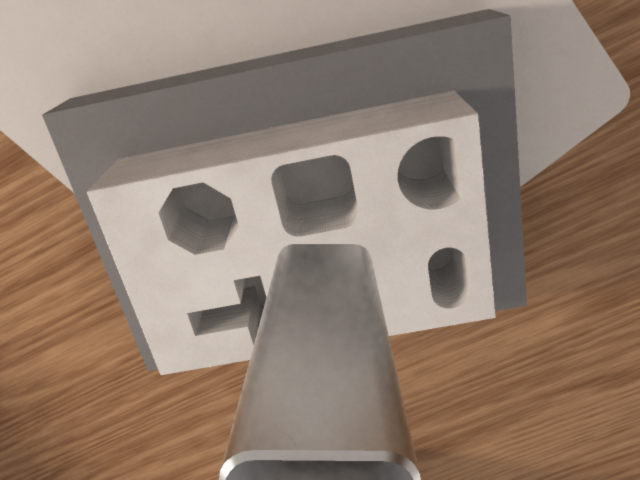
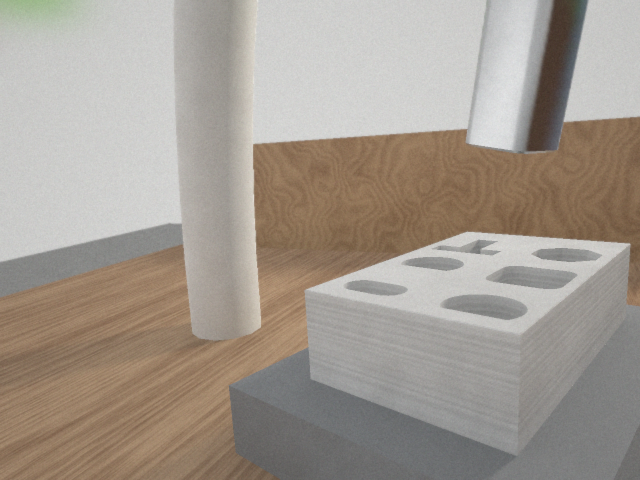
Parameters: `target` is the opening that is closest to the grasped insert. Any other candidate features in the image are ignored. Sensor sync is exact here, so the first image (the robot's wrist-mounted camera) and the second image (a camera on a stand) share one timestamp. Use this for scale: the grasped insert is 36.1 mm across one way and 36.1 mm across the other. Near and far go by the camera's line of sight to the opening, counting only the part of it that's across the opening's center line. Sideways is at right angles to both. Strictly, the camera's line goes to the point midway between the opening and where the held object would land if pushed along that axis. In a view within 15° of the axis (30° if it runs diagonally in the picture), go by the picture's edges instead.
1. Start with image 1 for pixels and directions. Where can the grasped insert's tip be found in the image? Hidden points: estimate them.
[324, 287]
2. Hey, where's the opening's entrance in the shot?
[315, 197]
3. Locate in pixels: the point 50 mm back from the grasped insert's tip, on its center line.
[323, 346]
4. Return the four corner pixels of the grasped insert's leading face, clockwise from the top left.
[280, 245], [368, 246], [366, 327], [281, 326]
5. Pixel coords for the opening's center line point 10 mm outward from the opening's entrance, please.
[315, 205]
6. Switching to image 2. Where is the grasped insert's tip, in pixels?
[510, 148]
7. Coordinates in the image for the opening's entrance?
[530, 276]
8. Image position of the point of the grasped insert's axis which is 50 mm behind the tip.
[529, 42]
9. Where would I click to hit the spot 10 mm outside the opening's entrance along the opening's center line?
[531, 257]
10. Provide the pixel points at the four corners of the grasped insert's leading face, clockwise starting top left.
[462, 145], [501, 143], [559, 151], [521, 154]
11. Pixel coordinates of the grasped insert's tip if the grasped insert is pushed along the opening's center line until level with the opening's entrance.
[508, 274]
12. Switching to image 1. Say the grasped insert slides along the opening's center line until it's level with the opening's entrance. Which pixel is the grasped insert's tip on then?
[322, 218]
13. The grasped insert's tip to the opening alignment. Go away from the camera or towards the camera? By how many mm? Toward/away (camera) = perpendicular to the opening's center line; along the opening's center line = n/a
towards, 11.2 mm
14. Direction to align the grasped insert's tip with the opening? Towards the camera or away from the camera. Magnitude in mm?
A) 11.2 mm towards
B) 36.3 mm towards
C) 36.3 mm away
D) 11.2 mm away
A
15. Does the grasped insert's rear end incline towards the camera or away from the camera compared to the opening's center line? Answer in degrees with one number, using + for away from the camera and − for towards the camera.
-9
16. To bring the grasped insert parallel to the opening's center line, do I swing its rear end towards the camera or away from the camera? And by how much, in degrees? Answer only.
away, 9°
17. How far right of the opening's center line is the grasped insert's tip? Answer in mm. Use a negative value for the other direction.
3.0
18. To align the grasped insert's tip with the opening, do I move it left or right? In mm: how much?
left, 3.0 mm
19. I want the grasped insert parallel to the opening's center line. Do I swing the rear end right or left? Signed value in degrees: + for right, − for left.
1
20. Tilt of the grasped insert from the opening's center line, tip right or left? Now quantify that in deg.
right, 1°
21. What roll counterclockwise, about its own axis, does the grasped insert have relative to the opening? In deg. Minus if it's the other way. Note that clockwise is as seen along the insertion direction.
-11
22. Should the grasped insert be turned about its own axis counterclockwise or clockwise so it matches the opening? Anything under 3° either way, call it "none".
counterclockwise
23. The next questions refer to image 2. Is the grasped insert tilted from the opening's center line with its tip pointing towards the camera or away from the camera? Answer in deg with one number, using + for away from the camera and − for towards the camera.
4
